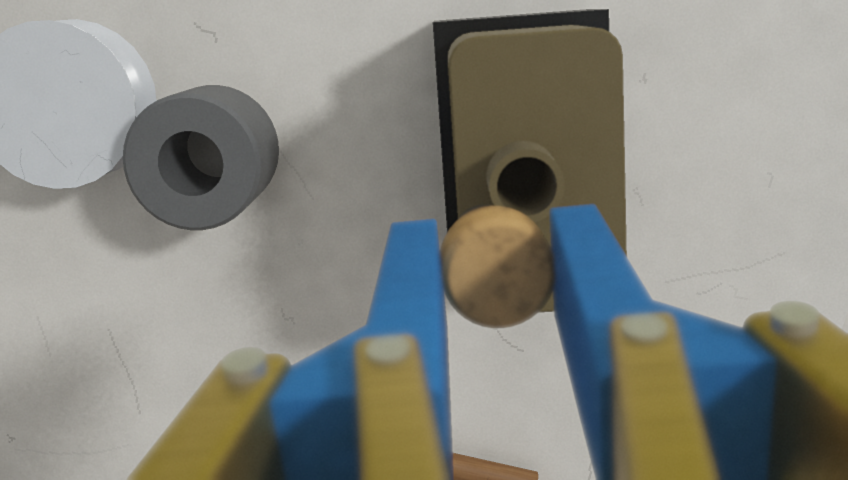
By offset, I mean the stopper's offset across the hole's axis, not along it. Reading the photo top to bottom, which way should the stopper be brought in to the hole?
Toward the top
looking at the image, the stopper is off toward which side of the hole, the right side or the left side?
the left side
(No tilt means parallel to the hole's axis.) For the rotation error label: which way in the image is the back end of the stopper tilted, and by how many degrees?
Right, 2.8°
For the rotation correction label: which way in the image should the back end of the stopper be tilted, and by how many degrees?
Left, 2.8°
